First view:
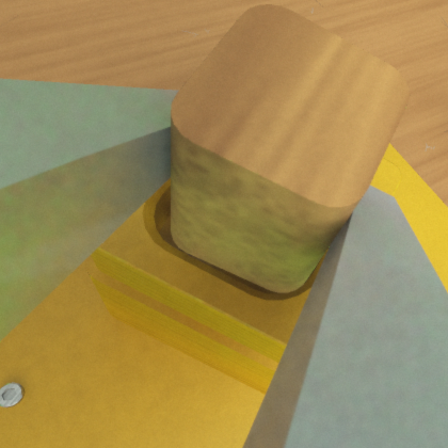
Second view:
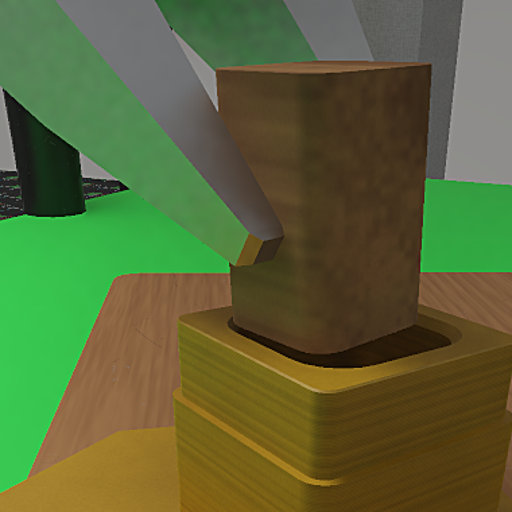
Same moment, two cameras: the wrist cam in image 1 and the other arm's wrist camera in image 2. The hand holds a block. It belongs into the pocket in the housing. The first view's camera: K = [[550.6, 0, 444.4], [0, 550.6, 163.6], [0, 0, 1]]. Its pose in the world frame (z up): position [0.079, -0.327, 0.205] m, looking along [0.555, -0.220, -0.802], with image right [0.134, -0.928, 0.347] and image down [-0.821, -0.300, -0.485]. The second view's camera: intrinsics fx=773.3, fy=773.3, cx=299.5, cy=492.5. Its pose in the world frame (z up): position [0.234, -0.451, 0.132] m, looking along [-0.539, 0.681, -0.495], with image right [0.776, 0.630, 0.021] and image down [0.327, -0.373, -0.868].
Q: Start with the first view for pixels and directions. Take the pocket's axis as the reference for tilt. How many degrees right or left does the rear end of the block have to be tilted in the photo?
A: 3° left.
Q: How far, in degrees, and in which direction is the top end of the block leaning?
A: 3° to the right
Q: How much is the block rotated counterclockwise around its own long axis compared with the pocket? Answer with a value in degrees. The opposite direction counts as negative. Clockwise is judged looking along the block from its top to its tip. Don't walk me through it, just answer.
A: 4
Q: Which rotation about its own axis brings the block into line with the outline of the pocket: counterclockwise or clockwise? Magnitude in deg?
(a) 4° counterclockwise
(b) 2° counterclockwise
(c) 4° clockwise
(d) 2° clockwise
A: c
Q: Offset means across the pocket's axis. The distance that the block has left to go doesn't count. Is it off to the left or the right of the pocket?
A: right
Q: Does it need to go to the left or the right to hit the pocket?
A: left
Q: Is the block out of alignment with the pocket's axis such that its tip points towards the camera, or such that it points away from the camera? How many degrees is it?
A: Away, 1°
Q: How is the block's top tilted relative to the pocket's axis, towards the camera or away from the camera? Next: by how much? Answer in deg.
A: Towards, 1°
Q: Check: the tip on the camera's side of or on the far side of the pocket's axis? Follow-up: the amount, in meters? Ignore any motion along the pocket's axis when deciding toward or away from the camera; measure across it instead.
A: Camera's side, 0.0042 m
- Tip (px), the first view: (263, 212)
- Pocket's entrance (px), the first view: (262, 198)
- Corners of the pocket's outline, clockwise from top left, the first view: (236, 104), (368, 177), (292, 306), (133, 223)
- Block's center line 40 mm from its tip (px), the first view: (294, 124)
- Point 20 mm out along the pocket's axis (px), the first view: (270, 156)
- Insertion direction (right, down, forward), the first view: [-0.35, 0.49, 0.80]
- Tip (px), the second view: (324, 320)
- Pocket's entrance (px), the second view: (343, 327)
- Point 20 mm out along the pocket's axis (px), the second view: (348, 230)
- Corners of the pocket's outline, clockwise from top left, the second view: (219, 319), (353, 293), (471, 335), (330, 371)
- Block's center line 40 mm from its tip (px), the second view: (323, 115)
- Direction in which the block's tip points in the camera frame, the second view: [0.02, 0.85, 0.52]
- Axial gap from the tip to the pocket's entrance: 0.0011 m
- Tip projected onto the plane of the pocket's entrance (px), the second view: (324, 324)
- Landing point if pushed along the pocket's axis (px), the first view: (263, 214)
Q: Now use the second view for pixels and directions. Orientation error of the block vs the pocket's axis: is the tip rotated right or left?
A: Right
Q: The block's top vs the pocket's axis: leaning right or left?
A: Left
